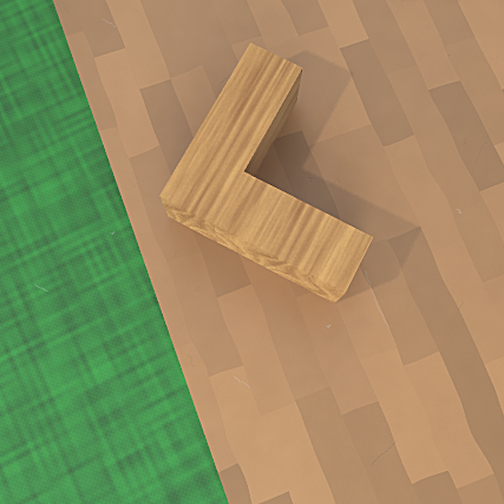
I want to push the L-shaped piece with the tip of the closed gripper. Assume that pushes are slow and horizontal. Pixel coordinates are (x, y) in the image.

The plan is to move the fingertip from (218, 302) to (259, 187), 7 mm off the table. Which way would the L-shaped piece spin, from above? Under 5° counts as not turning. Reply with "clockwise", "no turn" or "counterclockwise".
no turn

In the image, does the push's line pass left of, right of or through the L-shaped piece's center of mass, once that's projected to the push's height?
Through it

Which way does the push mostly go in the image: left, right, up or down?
up
